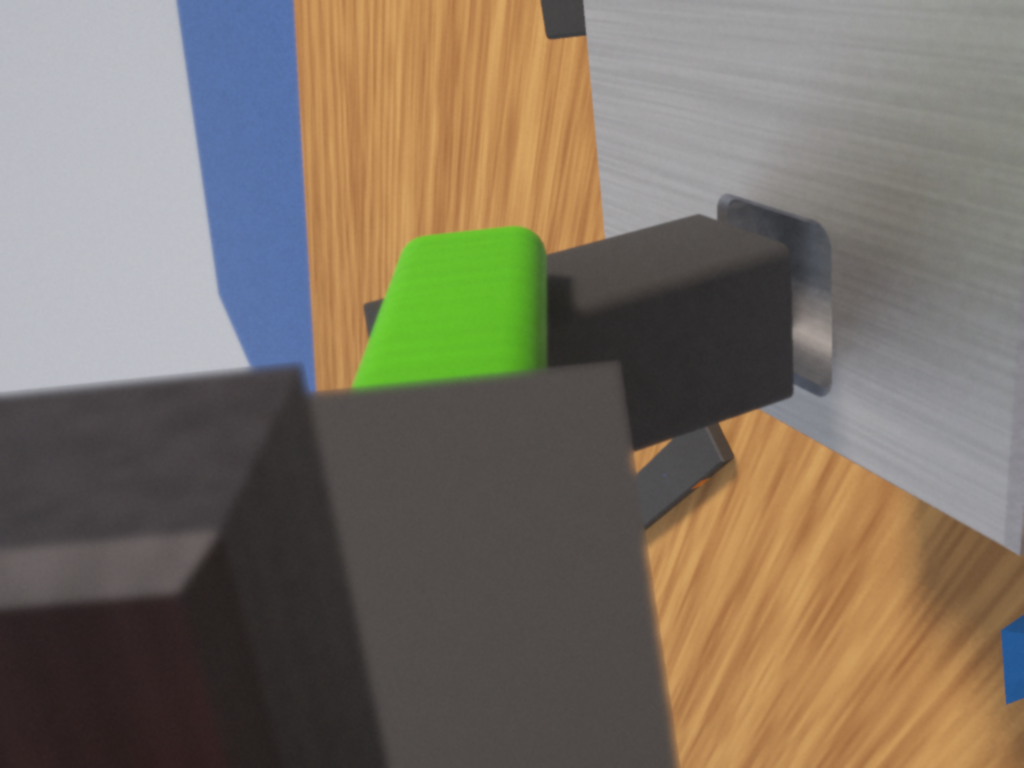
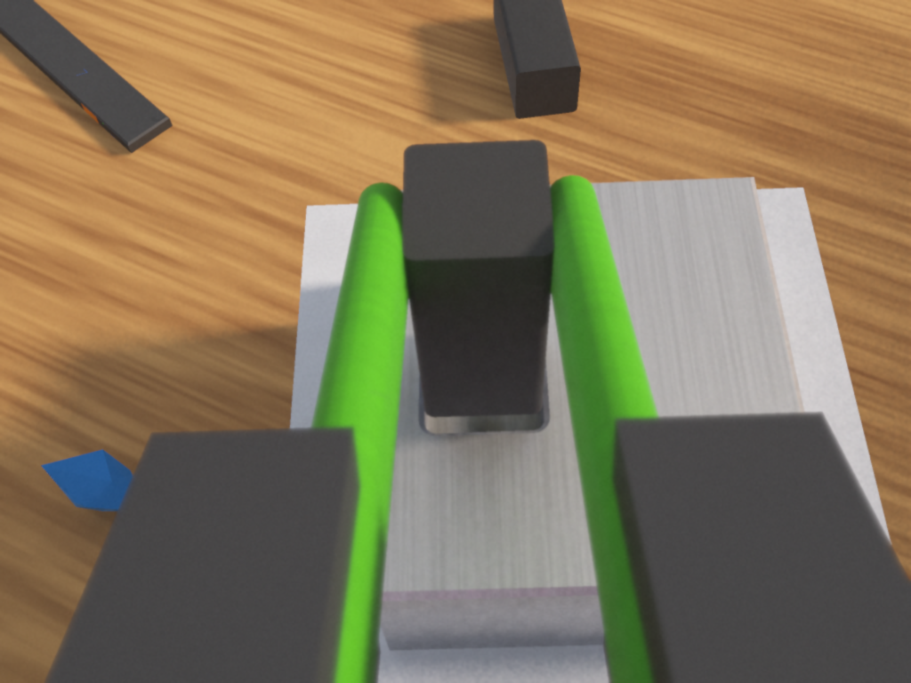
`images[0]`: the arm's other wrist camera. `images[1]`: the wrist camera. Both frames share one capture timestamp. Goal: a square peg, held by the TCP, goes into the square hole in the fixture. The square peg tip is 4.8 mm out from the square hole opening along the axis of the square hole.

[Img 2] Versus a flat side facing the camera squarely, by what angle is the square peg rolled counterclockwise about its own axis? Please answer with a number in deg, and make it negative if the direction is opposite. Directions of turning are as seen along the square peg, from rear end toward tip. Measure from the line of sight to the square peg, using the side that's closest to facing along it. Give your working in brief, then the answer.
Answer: Across its tip, its midline runs from (424, 366) to (539, 362)
Square to the camera, that would run from (424, 366) to (539, 362)
So it's rolled about 0°
=> 0
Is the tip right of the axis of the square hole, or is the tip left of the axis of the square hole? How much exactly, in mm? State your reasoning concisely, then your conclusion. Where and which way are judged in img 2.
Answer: Tip at (481, 364), square hole at (482, 376)
Gap along the axis ≈ 4.8 mm
Pushed straight in, it lands at (482, 377)
Its miss has a component of 0.7 px left
Scale that way ≈ 5.72 px/mm
Offset = 0.7 / 5.72 = 0.1 mm
=> 0.1 mm left
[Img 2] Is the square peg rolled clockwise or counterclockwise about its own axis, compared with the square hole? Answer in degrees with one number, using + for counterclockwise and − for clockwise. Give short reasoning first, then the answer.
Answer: Across its tip, its midline runs from (424, 366) to (539, 362)
Matched to the square hole, that would run from (424, 366) to (539, 362)
So it's rolled about 0°
=> 0
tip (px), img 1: (741, 303)
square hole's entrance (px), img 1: (772, 293)
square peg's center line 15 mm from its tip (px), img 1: (637, 335)
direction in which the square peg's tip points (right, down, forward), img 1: [0.90, -0.28, 0.35]
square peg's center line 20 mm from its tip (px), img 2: (479, 300)
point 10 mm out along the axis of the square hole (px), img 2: (481, 347)
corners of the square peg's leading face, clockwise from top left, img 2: (424, 317), (536, 313), (542, 414), (424, 417)
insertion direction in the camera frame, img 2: [0.04, 0.51, 0.86]
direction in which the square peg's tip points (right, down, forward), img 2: [0.04, 0.51, 0.86]
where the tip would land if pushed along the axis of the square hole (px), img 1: (773, 294)
